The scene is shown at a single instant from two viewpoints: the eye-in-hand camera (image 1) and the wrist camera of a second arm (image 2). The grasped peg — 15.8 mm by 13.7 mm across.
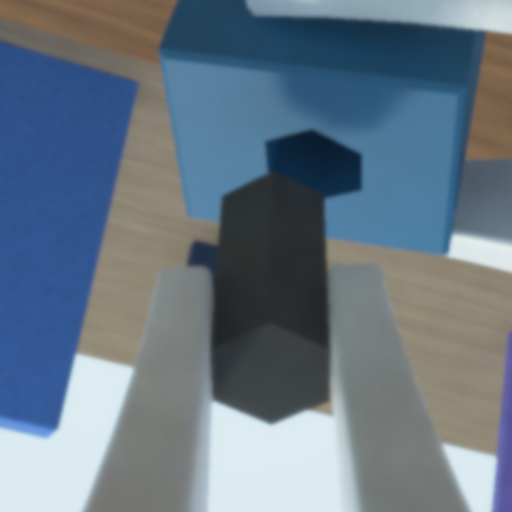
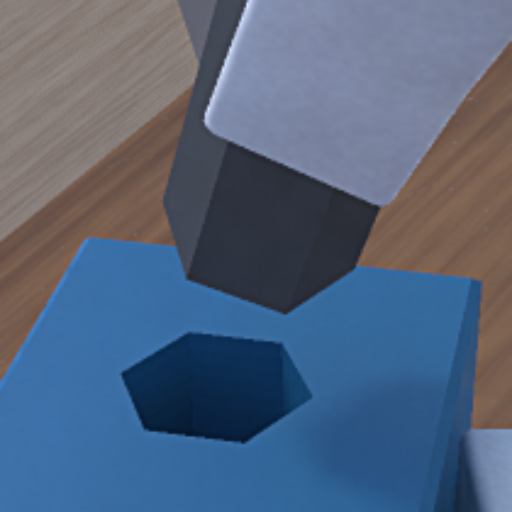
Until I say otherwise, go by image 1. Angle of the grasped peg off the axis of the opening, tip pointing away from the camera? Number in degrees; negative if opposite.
+20
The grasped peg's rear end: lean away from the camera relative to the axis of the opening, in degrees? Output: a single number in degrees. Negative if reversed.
-20
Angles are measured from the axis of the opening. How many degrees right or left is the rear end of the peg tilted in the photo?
9° right.
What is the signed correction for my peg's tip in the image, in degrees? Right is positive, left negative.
9°
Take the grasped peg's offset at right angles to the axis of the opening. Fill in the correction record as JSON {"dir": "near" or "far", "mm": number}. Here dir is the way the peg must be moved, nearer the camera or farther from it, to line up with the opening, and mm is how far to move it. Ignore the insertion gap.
{"dir": "far", "mm": 2.4}
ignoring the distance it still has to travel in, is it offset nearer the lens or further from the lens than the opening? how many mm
nearer the lens, 2.4 mm
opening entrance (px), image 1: (313, 166)
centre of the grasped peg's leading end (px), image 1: (273, 219)
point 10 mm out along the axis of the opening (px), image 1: (299, 220)
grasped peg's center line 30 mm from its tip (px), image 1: (270, 370)
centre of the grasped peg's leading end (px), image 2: (258, 235)
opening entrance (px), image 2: (215, 385)
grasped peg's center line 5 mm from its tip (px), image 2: (273, 191)
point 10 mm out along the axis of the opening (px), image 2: (212, 280)
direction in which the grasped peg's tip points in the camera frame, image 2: [-0.21, 0.60, 0.77]
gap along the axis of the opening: 12.7 mm
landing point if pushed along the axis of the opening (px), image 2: (260, 369)
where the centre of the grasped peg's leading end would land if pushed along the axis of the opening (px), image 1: (293, 149)
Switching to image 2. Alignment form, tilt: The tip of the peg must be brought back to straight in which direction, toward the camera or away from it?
The tip must be brought back 17° toward the camera.
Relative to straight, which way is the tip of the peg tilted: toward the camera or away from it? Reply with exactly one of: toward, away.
away
